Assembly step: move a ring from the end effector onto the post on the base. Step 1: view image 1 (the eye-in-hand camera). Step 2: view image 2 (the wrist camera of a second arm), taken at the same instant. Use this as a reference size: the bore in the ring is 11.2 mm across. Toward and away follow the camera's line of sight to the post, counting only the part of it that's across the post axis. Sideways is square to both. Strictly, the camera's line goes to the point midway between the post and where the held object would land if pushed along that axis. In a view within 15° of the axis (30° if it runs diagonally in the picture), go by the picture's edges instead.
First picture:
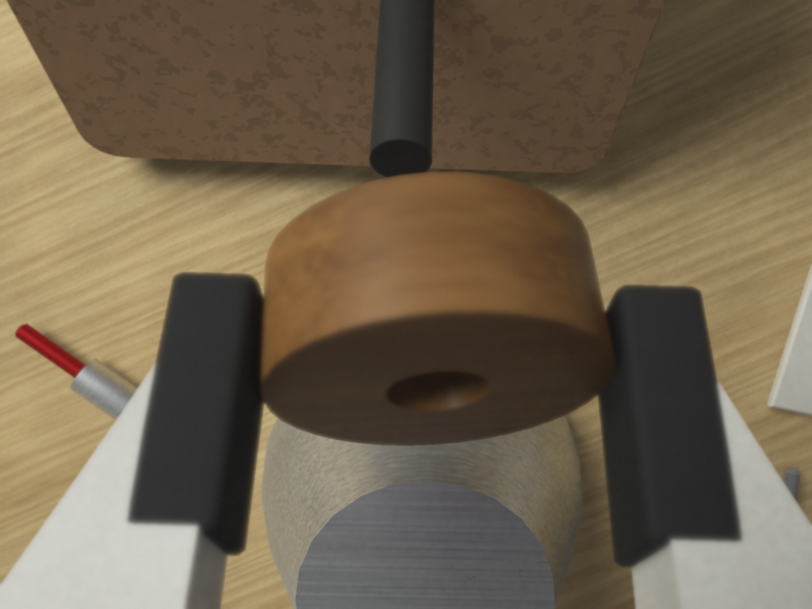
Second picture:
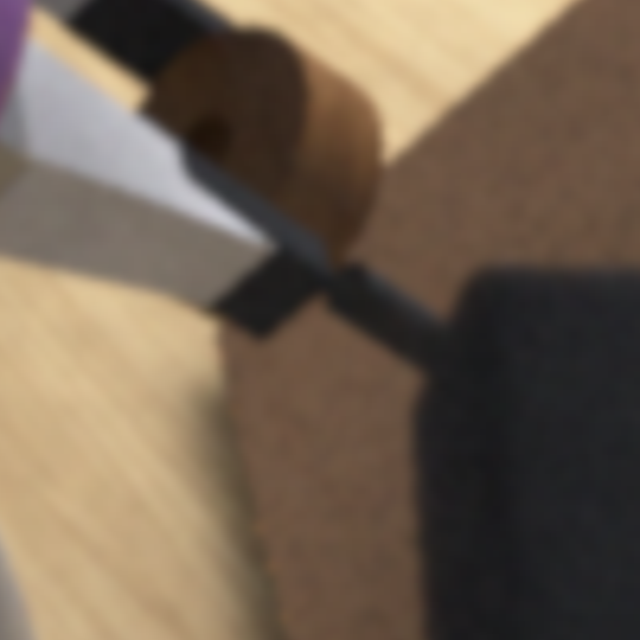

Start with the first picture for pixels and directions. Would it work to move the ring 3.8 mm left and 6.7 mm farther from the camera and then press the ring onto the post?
No. Tilt the ring's rear end 5 degrees left, pivoting on its leading end. Then make that move, and slide it straight on.
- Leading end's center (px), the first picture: (427, 270)
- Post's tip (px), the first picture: (400, 160)
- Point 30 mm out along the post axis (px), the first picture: (392, 362)
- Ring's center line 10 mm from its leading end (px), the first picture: (434, 349)
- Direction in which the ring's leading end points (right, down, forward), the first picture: [-0.06, -0.88, 0.47]
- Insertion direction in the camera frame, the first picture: [0.03, -0.88, 0.48]
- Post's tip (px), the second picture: (344, 286)
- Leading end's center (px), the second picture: (278, 199)
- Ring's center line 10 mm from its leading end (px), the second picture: (226, 167)
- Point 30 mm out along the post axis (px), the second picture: (192, 183)
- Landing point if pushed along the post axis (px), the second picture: (386, 274)
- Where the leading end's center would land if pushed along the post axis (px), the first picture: (430, 127)
